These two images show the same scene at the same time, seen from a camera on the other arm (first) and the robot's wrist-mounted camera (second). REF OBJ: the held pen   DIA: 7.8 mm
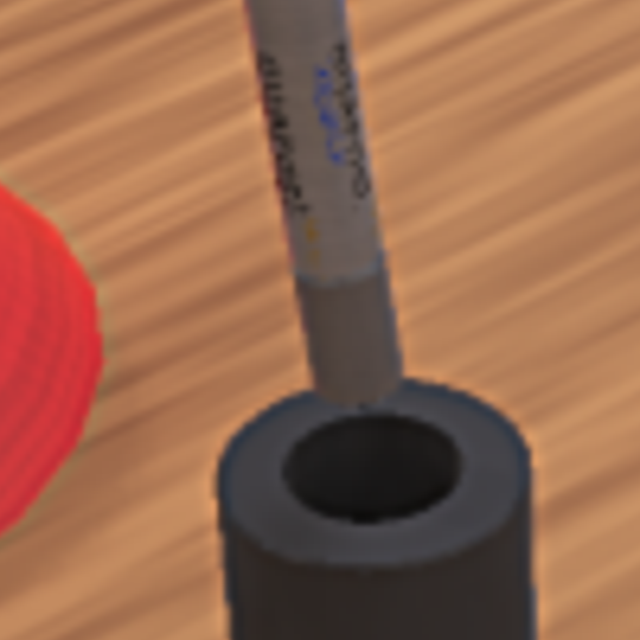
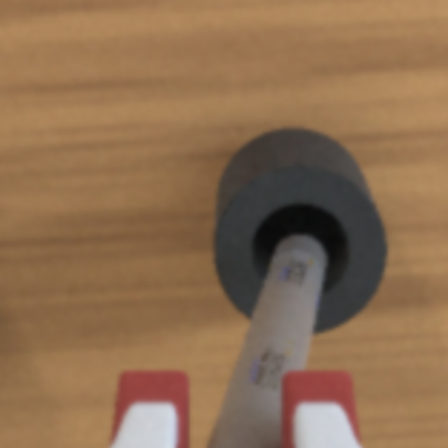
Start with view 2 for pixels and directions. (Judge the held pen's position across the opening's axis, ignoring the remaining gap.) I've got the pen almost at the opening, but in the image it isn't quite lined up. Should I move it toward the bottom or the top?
bottom
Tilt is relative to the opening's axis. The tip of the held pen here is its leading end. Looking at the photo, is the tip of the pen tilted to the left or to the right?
To the right.
